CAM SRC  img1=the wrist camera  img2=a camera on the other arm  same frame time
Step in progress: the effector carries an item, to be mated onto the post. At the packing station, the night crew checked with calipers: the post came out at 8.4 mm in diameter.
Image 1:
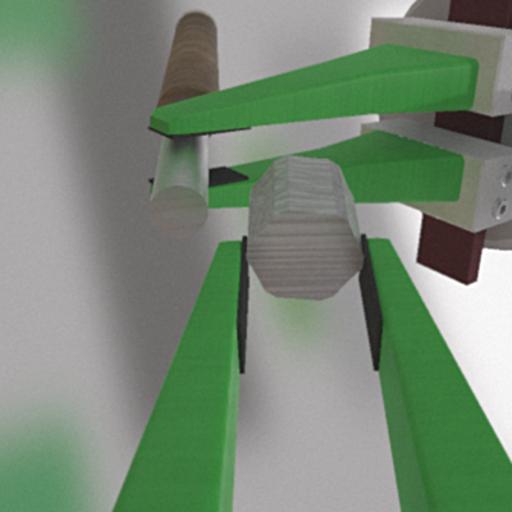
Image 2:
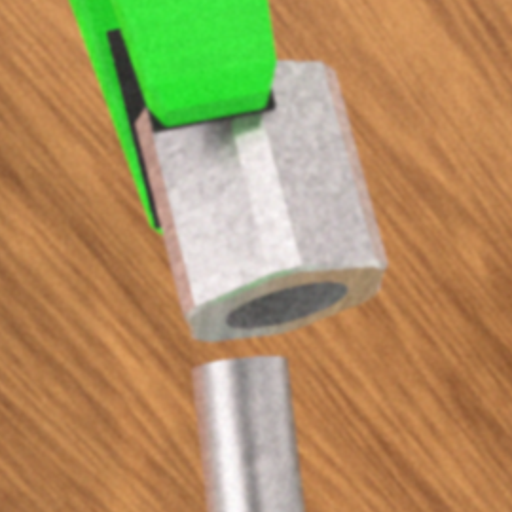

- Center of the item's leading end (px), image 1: (301, 197)
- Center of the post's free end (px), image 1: (178, 212)
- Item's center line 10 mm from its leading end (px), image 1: (304, 238)
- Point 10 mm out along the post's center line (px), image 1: (175, 246)
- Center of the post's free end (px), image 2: (239, 365)
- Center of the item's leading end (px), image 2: (286, 306)
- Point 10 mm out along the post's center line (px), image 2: (226, 251)
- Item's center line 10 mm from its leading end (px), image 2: (251, 170)
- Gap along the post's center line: 1 mm
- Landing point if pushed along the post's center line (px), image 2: (288, 323)
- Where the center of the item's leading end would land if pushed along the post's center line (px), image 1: (300, 194)
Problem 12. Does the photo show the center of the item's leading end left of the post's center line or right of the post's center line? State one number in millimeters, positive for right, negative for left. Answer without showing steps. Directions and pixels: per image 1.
18
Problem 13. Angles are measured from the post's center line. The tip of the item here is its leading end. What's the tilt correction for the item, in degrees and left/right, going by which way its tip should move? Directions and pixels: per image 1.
5° left
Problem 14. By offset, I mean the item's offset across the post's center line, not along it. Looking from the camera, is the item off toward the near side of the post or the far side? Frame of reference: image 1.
Near side
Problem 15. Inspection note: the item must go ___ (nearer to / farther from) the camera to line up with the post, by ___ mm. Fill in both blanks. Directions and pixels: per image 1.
Farther from, 1 mm
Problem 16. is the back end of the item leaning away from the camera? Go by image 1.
yes
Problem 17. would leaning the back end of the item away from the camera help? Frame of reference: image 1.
no
